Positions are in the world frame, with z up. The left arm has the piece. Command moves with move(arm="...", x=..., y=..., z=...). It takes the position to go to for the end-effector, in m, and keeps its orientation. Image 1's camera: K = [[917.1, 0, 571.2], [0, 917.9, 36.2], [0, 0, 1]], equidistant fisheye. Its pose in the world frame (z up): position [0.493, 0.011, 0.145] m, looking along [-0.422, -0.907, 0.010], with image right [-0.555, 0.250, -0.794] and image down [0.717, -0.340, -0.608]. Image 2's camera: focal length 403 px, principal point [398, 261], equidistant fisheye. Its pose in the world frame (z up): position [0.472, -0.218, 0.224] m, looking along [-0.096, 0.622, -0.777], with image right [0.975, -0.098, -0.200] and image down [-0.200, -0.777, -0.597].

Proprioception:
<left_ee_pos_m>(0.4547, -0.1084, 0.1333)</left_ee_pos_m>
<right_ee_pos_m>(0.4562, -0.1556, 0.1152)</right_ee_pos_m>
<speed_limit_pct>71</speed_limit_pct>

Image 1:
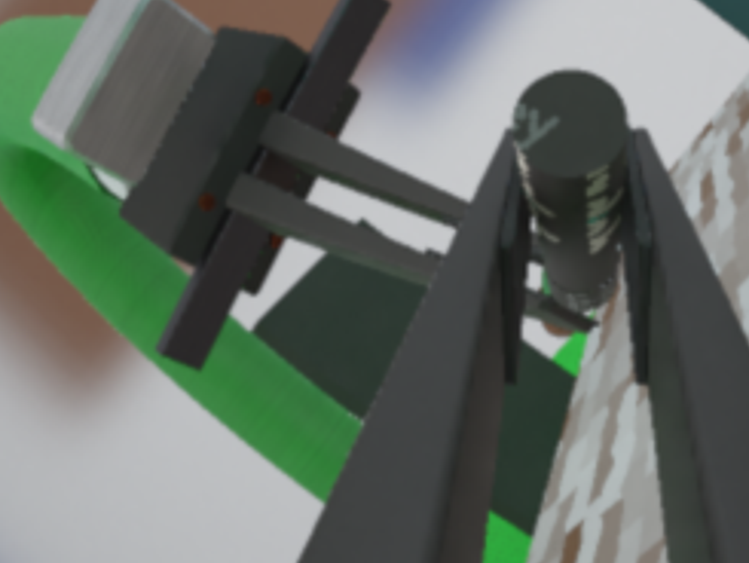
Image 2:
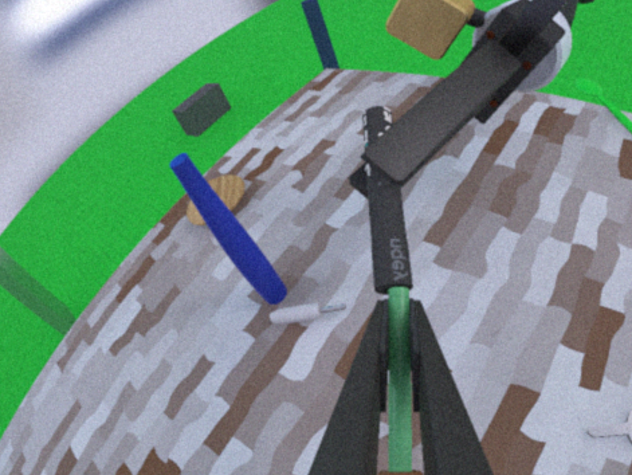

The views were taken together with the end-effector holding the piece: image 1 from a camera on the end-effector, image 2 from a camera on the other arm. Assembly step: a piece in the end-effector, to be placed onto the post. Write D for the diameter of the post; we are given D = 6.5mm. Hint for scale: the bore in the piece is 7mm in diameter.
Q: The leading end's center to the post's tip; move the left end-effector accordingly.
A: move(arm="left", x=0.4566, y=-0.1114, z=0.1364)
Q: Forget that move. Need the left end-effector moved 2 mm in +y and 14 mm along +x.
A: move(arm="left", x=0.4687, y=-0.1064, z=0.1333)
